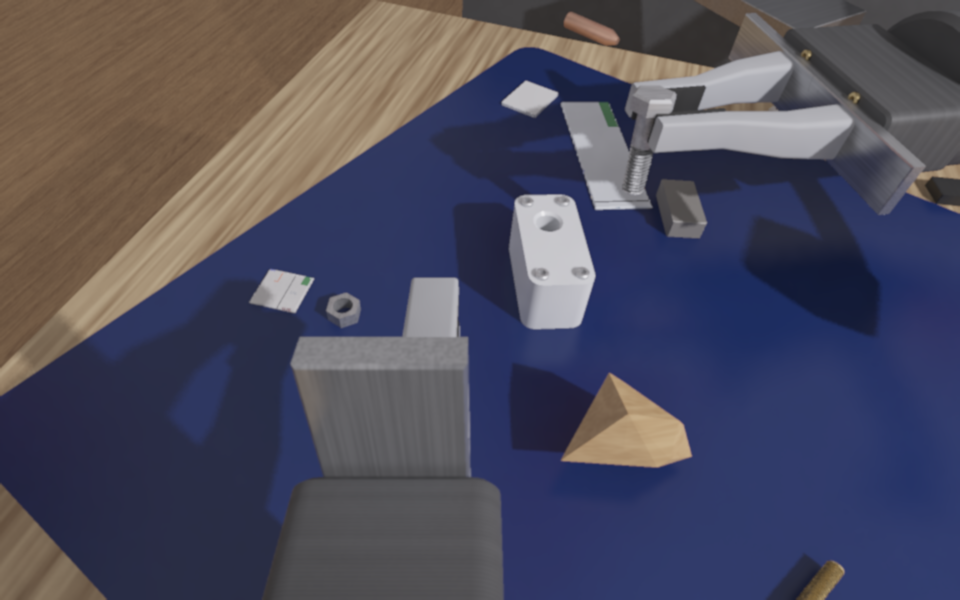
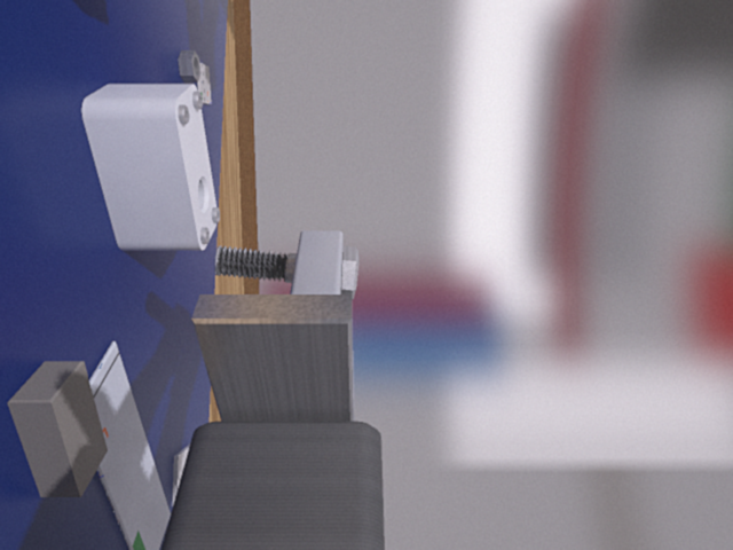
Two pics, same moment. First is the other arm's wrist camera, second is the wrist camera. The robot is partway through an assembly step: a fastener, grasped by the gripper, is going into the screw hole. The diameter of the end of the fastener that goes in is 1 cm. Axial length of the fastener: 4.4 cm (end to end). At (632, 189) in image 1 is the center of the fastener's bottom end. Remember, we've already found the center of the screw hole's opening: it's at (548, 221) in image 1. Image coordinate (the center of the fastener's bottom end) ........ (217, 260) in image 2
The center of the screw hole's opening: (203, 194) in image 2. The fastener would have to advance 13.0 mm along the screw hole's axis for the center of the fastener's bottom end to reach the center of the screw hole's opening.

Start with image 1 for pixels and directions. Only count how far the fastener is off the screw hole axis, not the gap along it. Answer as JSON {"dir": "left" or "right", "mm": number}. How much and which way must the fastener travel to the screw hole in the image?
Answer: {"dir": "left", "mm": 32.6}
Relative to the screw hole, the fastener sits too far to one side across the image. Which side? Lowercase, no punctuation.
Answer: right
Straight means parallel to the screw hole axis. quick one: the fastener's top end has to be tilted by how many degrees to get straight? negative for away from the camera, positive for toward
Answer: +7°
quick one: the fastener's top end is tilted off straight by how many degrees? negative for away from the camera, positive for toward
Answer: -7°
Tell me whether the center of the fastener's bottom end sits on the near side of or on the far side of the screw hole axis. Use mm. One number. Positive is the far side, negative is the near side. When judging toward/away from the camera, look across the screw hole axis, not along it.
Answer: 19.0
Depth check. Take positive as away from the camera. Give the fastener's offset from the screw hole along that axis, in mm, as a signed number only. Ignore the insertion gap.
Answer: +19.0
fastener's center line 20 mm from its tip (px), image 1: (642, 148)
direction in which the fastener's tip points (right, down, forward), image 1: [-0.03, 0.74, 0.68]
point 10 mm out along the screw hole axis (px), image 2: (230, 194)
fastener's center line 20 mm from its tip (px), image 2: (280, 267)
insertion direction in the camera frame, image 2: [-1.00, 0.00, 0.00]
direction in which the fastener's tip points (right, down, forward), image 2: [-0.99, -0.11, -0.09]
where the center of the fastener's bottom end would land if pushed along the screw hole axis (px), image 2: (176, 260)
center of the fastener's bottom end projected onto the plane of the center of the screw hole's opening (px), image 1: (625, 211)
